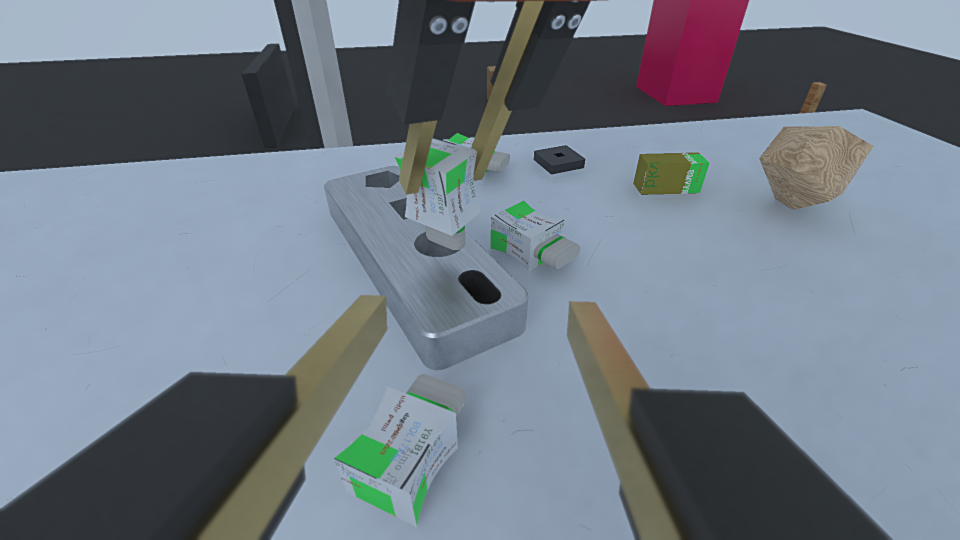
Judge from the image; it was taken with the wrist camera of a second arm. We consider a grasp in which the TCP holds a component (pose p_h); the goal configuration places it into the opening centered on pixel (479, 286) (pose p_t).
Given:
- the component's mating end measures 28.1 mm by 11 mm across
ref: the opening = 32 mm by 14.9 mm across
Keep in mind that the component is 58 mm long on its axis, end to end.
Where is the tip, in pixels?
(446, 240)
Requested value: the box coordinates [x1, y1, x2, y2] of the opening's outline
[459, 271, 499, 303]
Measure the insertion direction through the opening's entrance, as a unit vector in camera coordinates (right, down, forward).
[0.01, 0.79, 0.62]
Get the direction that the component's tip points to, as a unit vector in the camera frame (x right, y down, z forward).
[0.04, 0.75, 0.66]
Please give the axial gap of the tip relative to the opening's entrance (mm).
14
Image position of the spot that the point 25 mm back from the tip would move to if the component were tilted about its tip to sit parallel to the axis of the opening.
(443, 204)
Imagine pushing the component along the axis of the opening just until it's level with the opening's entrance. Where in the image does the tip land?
(447, 259)
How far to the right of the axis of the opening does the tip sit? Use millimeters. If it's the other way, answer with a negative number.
-19
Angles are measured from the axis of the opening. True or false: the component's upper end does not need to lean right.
false
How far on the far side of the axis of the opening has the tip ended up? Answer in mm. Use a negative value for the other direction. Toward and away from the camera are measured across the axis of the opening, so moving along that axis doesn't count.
28
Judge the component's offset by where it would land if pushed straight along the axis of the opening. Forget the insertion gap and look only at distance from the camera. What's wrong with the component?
Too far from the camera.
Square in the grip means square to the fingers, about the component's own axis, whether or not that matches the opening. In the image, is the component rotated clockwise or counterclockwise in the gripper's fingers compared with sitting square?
counterclockwise
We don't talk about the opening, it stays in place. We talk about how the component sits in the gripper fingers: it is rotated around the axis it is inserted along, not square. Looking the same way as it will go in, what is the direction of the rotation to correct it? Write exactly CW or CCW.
CW
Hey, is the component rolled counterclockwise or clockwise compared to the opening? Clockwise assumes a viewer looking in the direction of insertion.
Counterclockwise
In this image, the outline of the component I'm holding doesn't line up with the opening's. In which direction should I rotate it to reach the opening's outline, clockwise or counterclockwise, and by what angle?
Clockwise, 25°.
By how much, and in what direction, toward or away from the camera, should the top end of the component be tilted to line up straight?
3° away from the camera
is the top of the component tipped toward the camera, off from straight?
yes
